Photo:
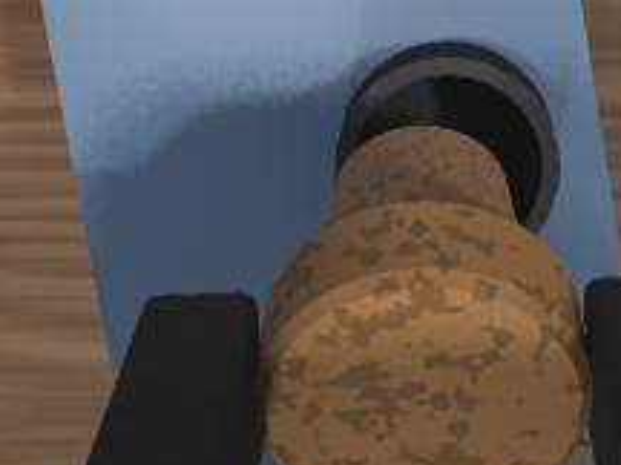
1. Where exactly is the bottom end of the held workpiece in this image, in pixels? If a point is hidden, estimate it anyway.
(421, 198)
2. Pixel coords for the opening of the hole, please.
(447, 168)
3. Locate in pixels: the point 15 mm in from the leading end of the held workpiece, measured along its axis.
(422, 307)
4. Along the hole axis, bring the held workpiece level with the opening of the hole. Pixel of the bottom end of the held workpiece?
(422, 169)
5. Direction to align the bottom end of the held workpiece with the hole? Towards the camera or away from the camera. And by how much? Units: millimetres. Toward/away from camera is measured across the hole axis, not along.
0.2 mm towards
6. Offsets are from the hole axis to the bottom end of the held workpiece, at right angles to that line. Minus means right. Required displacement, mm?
-2.6 mm
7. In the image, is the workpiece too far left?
Yes
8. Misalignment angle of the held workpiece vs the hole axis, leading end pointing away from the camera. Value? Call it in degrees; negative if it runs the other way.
-18.9
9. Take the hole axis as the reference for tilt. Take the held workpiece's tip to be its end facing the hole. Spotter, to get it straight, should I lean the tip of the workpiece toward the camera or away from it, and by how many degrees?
Away from the camera, 18.9°
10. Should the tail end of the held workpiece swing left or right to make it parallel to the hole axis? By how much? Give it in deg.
1.8° left
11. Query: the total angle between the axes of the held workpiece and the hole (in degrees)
18.9
